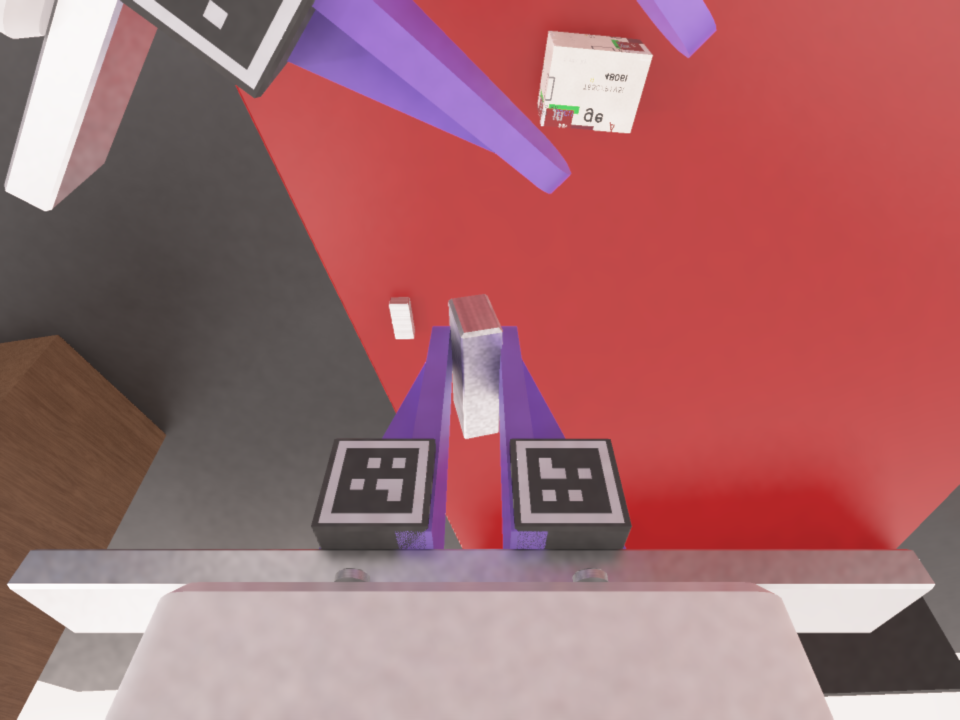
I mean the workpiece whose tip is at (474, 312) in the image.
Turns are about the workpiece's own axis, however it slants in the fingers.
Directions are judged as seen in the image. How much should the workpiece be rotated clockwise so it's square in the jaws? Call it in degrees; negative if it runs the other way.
14
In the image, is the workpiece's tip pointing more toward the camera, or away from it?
Toward
